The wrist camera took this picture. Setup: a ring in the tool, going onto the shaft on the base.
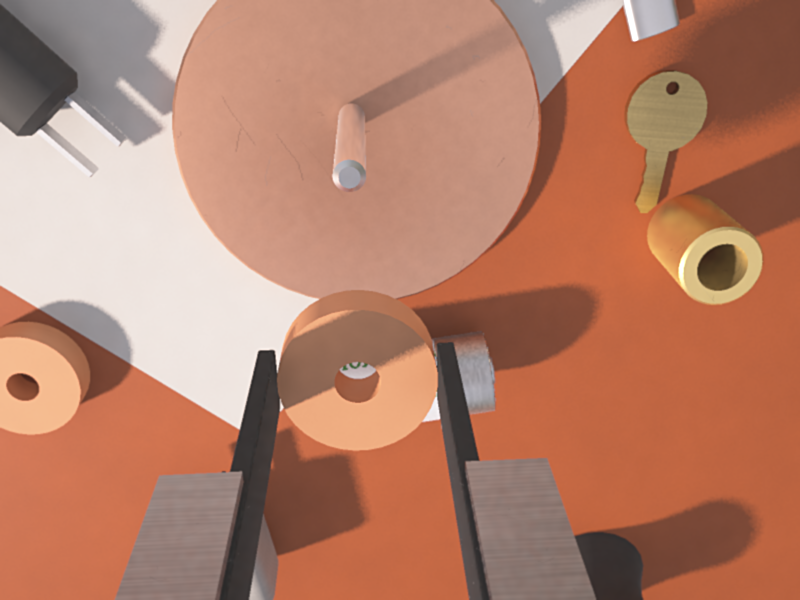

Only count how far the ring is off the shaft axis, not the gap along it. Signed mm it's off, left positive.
-3 mm

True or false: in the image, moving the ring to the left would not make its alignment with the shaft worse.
True

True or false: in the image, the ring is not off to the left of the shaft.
True

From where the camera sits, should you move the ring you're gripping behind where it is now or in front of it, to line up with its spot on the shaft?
In front
